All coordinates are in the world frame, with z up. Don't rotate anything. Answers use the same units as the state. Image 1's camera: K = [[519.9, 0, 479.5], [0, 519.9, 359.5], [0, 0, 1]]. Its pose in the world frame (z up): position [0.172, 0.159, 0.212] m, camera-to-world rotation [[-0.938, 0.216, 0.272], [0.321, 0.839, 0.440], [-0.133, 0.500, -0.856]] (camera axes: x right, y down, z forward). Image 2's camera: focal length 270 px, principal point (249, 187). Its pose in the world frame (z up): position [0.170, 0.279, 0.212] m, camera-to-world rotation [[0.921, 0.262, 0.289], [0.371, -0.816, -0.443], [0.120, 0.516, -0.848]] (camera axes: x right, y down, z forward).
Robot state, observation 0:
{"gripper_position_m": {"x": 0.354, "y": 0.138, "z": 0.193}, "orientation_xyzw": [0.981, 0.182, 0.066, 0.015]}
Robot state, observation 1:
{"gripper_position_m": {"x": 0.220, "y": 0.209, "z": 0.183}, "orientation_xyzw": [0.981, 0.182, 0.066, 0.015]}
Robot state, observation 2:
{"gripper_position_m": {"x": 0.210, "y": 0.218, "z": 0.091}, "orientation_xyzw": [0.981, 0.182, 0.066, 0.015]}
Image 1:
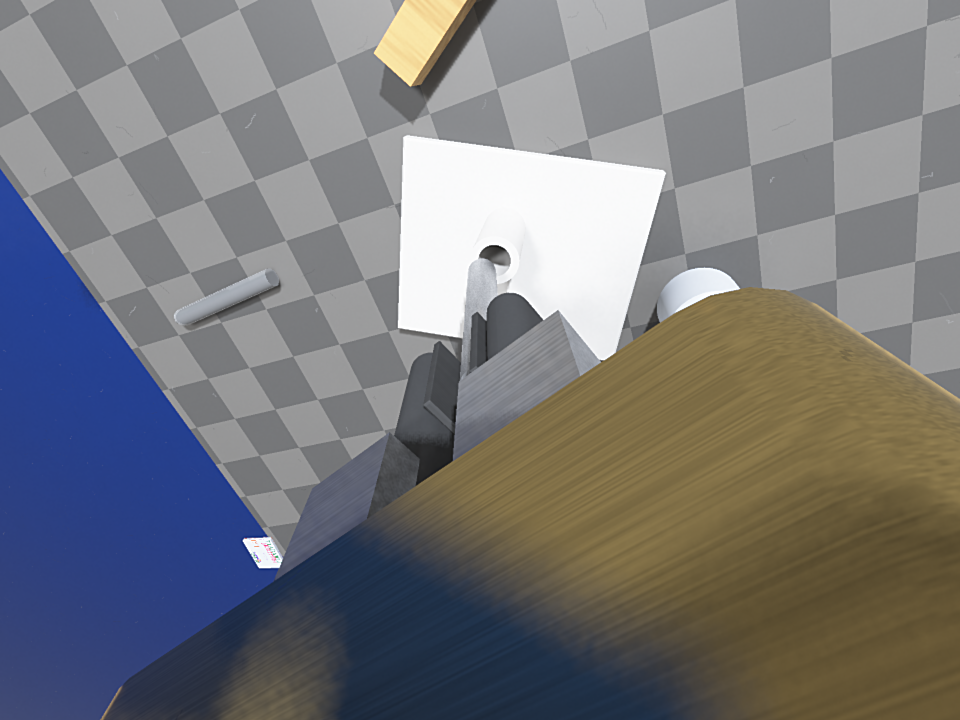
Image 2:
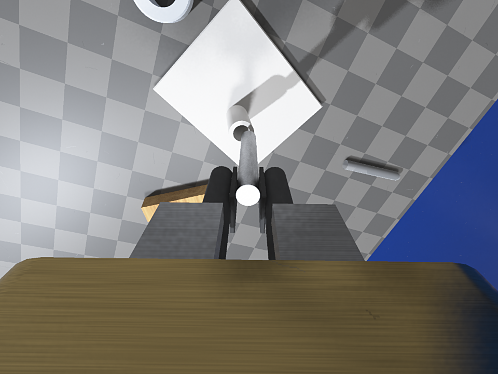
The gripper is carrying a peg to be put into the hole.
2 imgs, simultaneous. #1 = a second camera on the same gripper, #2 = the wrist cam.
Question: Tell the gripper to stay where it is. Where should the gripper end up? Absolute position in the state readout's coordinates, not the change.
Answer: {"x": 0.210, "y": 0.218, "z": 0.091}
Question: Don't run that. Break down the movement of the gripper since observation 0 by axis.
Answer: {"x": -0.144, "y": 0.080, "z": -0.102}
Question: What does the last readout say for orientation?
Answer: [0.981, 0.182, 0.066, 0.015]
